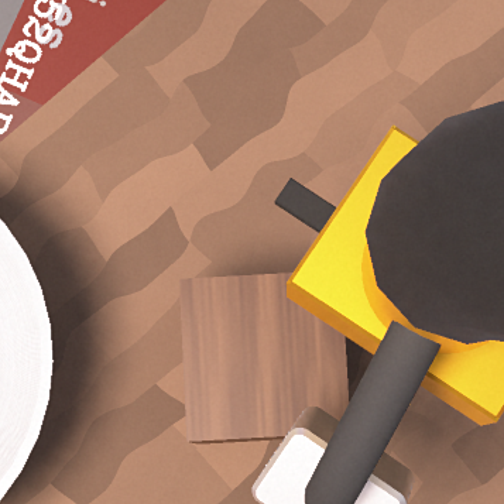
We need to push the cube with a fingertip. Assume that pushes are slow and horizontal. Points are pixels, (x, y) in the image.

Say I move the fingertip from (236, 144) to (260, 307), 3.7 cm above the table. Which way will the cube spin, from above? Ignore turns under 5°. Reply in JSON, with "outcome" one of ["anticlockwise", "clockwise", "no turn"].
{"outcome": "no turn"}
